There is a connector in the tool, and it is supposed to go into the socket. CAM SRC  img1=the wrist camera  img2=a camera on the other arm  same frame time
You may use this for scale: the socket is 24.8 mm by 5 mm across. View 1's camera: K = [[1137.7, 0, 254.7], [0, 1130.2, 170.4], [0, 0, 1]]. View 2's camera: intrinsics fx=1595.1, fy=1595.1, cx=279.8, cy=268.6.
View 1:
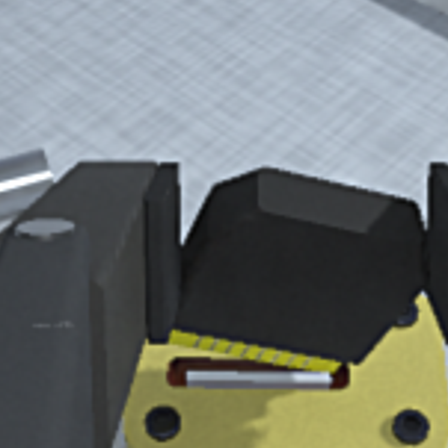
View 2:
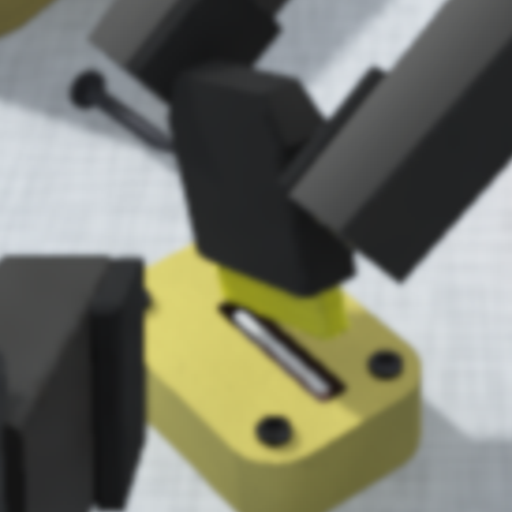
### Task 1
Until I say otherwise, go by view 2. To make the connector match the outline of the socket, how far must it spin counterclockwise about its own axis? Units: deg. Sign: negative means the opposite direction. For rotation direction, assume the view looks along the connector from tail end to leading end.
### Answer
-1
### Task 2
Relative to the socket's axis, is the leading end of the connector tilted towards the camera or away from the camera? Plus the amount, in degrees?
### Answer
towards, 19 degrees
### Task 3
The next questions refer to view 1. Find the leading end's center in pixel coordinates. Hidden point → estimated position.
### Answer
(248, 344)
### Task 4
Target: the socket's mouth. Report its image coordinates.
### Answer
(258, 373)
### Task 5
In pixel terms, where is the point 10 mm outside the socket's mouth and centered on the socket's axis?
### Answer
(257, 330)
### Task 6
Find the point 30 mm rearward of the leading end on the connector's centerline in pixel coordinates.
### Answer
(332, 218)
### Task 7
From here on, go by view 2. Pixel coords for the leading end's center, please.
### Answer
(283, 312)
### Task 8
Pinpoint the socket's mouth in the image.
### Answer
(279, 346)
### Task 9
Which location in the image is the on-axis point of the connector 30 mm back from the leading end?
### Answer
(240, 95)
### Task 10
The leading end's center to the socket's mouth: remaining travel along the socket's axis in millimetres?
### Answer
7.1 mm
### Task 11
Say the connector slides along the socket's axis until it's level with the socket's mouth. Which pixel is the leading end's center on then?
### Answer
(286, 351)
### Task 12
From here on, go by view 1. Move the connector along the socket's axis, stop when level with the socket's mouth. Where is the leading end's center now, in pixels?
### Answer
(249, 374)
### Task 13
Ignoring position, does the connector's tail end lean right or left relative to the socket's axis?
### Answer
right
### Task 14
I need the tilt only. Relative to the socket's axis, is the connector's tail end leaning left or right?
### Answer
right
